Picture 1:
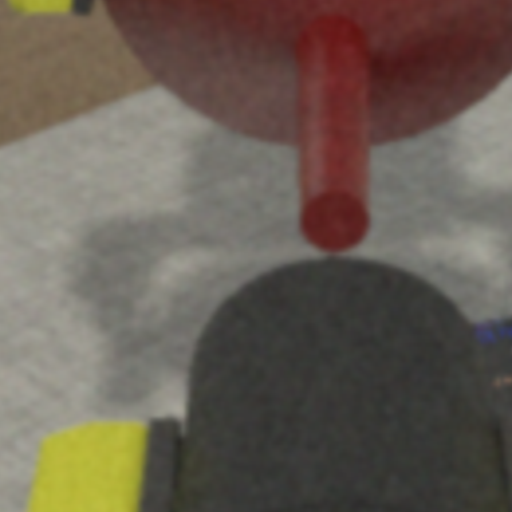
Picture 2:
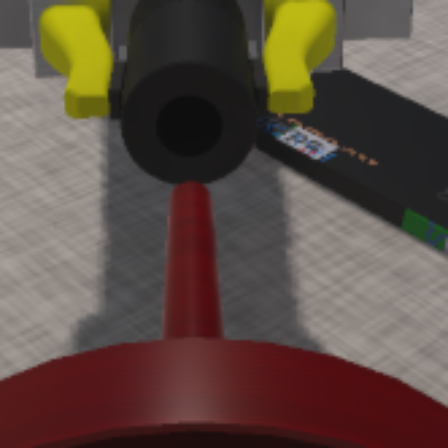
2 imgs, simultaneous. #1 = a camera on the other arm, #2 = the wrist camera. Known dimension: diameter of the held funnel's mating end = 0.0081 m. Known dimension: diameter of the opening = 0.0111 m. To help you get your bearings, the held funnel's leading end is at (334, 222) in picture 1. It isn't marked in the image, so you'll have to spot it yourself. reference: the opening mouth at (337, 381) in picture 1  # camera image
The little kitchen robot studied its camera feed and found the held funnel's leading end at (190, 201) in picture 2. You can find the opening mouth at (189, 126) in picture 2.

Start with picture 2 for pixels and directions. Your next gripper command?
It's lined up and straight, so push it straight in.
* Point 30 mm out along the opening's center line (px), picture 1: (334, 196)
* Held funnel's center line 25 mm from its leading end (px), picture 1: (333, 105)
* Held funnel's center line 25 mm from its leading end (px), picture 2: (192, 295)
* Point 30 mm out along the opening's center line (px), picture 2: (191, 215)
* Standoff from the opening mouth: 25 mm
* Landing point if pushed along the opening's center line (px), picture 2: (189, 127)
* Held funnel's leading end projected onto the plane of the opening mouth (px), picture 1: (337, 383)
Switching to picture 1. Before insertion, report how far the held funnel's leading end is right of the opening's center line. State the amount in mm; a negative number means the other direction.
0
